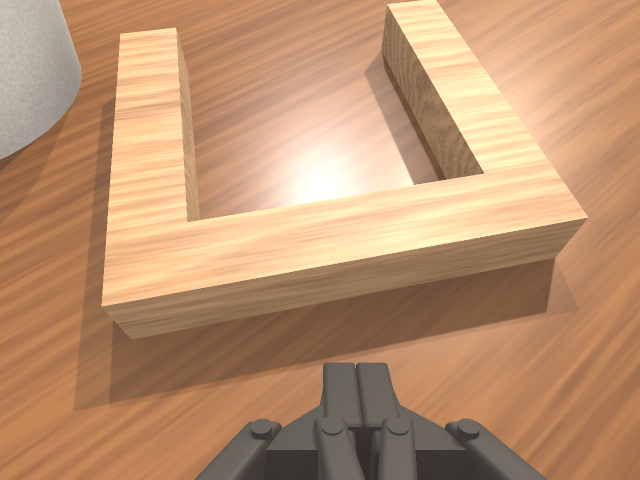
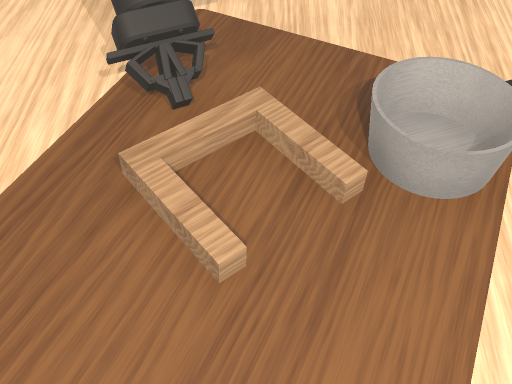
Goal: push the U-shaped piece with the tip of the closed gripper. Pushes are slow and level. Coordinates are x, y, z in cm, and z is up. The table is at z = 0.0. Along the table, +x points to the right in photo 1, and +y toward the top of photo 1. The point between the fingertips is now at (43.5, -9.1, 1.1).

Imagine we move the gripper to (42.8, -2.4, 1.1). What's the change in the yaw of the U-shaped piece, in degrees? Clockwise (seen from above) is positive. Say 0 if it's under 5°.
0

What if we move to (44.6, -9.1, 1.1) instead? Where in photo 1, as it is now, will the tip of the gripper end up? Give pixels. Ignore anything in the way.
(395, 395)

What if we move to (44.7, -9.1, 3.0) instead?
(410, 374)
